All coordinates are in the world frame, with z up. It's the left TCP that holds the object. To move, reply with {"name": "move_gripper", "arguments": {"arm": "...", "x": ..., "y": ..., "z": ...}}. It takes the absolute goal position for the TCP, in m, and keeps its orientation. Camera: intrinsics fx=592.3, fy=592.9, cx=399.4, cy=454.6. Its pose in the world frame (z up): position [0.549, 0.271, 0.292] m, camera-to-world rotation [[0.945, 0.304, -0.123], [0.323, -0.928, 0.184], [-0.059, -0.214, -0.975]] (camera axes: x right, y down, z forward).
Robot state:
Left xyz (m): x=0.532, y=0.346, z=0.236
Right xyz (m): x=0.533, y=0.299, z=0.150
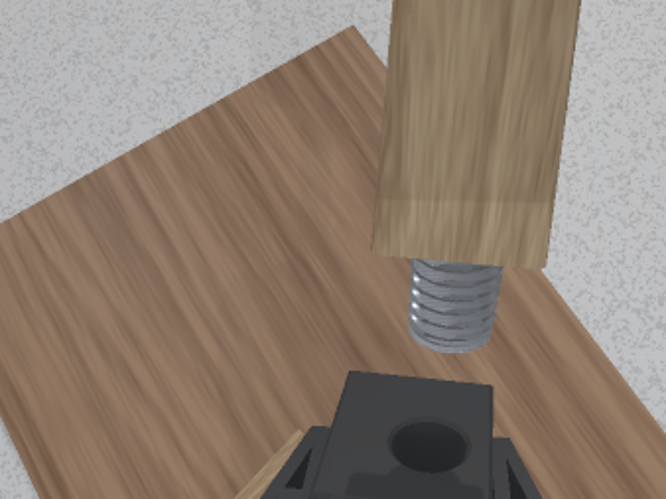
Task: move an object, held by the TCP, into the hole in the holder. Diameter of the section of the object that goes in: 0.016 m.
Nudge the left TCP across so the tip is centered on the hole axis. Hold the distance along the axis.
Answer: {"name": "move_gripper", "arguments": {"arm": "left", "x": 0.531, "y": 0.345, "z": 0.237}}
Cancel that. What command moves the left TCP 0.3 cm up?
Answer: {"name": "move_gripper", "arguments": {"arm": "left", "x": 0.532, "y": 0.346, "z": 0.239}}
